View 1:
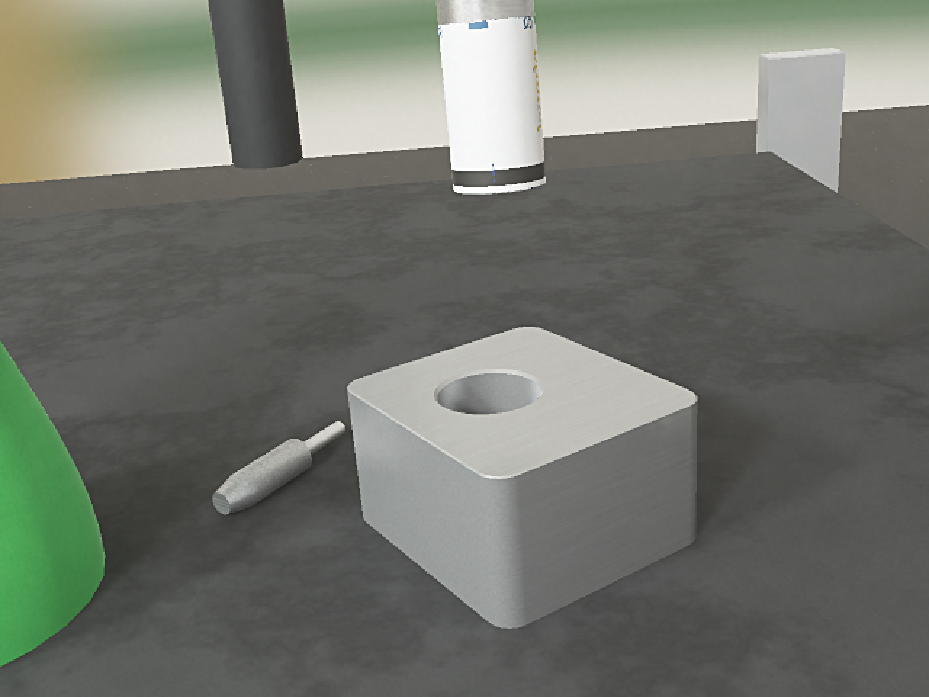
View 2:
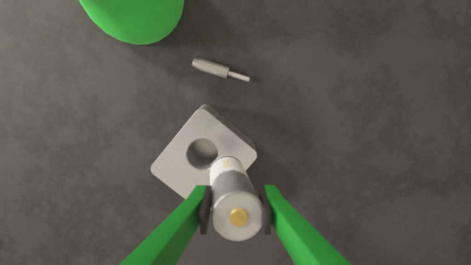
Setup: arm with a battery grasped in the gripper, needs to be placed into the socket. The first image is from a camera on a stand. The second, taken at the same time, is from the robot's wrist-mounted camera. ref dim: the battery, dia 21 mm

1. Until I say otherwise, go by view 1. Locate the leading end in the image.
(499, 187)
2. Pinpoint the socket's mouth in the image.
(488, 390)
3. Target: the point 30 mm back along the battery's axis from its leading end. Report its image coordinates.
(488, 50)
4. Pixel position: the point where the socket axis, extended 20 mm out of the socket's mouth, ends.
(482, 307)
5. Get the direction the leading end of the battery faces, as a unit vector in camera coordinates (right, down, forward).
[0.09, 0.96, 0.28]
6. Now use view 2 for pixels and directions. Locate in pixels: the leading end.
(227, 172)
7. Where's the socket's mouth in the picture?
(202, 154)
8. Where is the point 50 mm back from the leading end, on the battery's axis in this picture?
(234, 199)
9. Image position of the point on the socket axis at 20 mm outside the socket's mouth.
(199, 161)
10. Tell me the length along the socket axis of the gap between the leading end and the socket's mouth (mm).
41.8 mm
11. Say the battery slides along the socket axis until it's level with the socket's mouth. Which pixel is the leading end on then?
(228, 155)
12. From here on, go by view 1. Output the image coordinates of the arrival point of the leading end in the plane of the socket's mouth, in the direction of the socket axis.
(510, 357)
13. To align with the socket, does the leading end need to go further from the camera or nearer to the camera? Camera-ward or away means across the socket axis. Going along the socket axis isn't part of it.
nearer
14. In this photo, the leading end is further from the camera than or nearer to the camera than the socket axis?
further
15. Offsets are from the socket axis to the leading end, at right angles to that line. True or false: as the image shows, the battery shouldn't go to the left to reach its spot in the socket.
False
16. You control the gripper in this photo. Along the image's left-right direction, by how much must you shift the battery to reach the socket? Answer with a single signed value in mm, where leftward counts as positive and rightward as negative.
+5.6 mm
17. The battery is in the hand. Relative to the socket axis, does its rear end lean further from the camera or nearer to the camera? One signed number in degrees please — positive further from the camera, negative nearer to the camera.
6
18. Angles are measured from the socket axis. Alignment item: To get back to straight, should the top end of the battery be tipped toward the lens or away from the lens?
The top end should be tipped 6° toward the lens.
